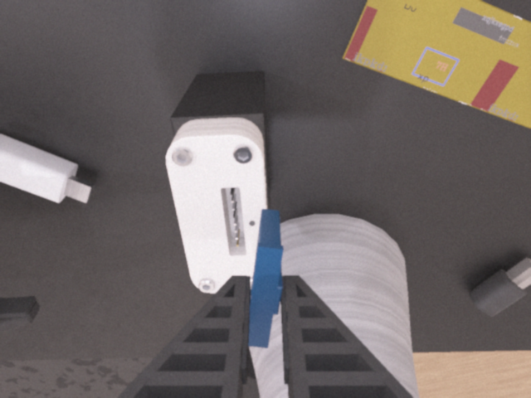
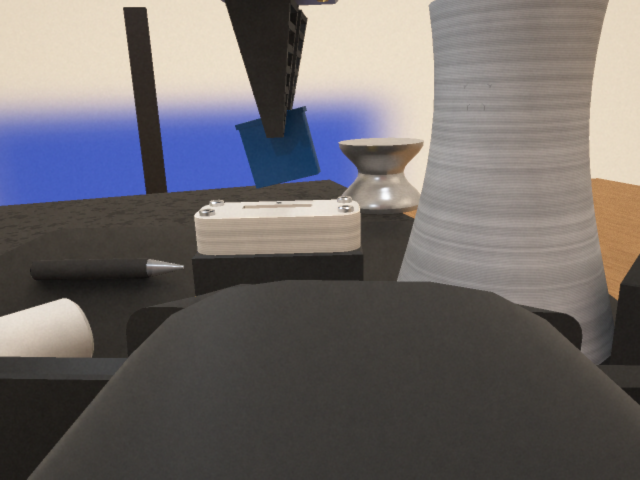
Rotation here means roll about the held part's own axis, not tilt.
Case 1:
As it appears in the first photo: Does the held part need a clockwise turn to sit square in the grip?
No
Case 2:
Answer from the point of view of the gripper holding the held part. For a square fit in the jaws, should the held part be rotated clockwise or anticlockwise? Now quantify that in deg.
7° anticlockwise
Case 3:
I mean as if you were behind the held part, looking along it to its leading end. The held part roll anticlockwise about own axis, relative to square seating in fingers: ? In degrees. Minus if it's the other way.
-7
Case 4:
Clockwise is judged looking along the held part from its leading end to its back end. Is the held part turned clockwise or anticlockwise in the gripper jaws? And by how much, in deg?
7° anticlockwise
